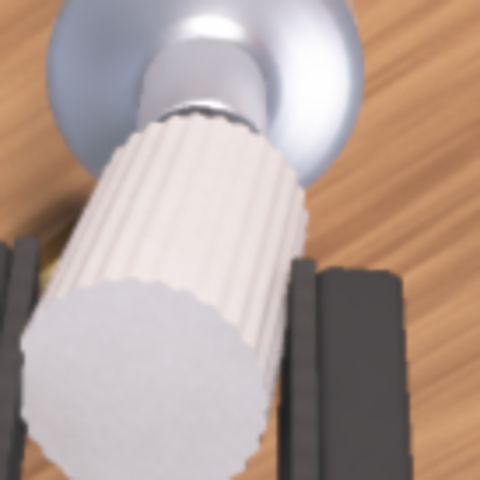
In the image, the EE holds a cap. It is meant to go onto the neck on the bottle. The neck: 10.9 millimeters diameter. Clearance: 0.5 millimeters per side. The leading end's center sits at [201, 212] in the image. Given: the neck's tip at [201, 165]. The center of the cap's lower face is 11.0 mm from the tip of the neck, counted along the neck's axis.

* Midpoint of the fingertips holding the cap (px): [162, 291]
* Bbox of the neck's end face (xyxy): [133, 103, 269, 226]
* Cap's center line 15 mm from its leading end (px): [167, 312]
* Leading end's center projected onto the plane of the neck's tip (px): [203, 150]
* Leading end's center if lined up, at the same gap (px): [199, 229]

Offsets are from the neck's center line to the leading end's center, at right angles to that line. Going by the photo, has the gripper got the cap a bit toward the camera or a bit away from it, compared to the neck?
A bit toward the camera, 1.4 mm.

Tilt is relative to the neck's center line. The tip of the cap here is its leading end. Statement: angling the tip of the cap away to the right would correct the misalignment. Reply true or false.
false

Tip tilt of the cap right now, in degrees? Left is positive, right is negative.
-8°
